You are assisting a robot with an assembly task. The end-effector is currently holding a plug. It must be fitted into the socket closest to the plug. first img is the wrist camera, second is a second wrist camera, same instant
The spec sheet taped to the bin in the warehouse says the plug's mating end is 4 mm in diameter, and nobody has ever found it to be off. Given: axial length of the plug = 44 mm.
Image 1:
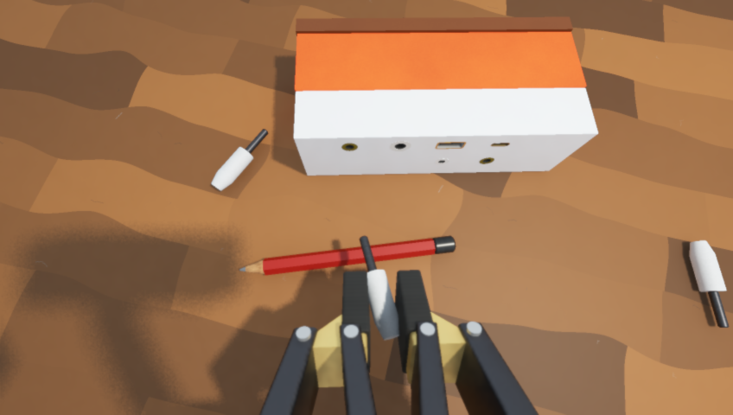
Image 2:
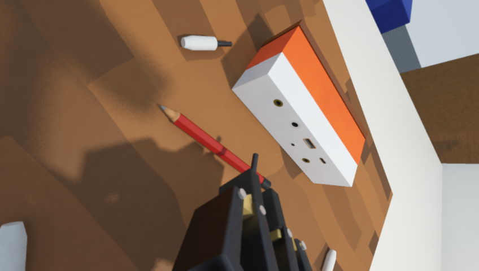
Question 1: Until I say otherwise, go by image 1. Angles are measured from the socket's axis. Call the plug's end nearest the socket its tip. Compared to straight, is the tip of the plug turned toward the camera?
No
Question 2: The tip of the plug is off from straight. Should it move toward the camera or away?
toward
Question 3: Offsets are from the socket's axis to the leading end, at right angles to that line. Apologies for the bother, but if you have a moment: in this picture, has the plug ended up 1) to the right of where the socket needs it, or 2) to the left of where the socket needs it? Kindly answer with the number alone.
1
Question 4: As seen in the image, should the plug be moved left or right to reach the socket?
Left
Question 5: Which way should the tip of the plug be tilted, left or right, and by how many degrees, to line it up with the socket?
Right, 13 degrees
